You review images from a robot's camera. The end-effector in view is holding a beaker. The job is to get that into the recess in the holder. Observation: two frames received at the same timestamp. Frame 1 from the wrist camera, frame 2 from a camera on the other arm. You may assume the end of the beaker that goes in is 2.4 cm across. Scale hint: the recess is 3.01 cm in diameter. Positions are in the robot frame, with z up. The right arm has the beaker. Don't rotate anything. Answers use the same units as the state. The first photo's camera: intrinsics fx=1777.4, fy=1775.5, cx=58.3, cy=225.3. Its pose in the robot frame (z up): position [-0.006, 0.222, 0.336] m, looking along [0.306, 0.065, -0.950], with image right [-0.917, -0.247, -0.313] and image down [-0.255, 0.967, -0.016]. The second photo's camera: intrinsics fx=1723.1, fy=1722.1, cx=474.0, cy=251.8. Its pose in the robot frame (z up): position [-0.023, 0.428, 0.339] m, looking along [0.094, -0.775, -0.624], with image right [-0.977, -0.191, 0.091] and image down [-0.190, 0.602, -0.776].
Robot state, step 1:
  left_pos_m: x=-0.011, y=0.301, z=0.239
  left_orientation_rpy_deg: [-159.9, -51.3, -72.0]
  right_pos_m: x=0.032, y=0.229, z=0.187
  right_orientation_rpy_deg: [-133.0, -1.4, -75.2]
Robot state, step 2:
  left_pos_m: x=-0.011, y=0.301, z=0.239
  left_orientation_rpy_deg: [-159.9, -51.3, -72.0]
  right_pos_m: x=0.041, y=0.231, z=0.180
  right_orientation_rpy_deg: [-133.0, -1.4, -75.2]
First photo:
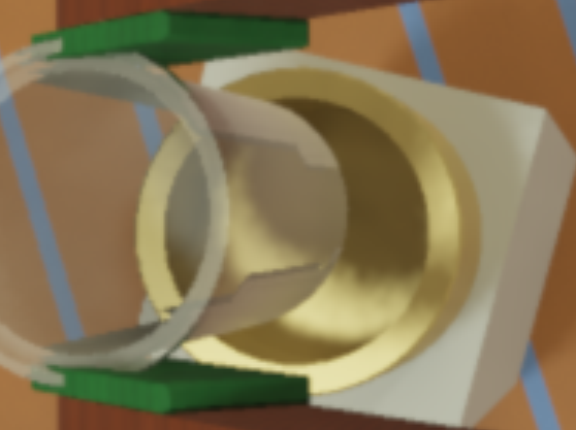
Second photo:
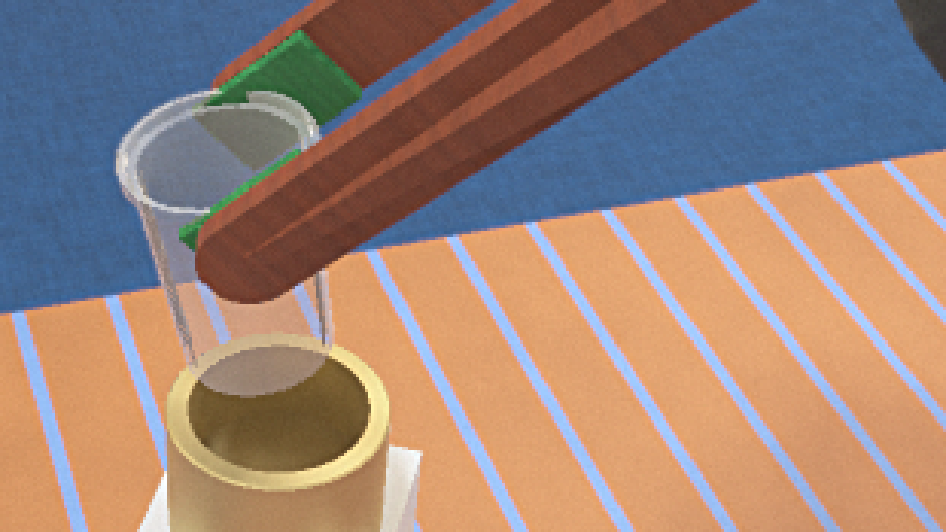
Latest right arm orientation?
[-133.0, -1.4, -75.2]

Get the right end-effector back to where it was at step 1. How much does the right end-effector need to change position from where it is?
x=-0.009, y=-0.002, z=0.007

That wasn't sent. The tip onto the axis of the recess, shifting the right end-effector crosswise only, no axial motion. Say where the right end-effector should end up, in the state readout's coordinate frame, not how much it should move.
x=0.037, y=0.232, z=0.180
